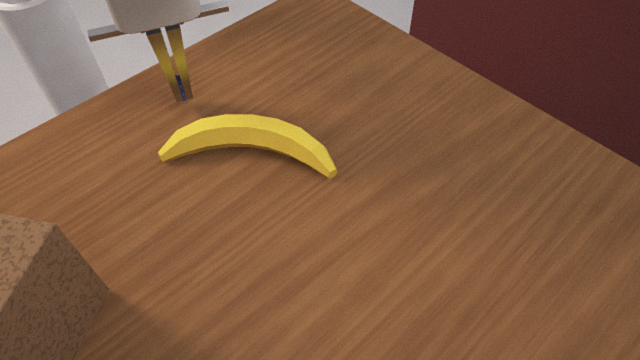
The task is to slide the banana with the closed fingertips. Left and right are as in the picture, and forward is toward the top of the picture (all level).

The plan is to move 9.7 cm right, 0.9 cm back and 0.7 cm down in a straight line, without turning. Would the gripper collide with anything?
No.
